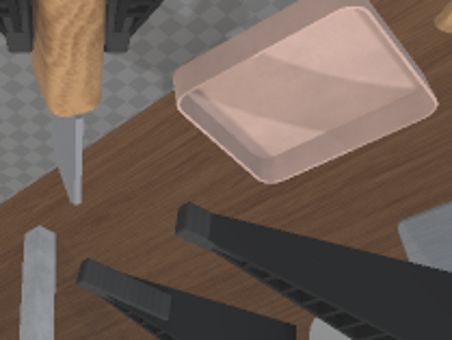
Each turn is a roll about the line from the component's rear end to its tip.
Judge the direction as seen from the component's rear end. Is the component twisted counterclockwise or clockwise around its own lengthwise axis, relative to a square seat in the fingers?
Counterclockwise

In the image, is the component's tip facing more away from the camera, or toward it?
Away
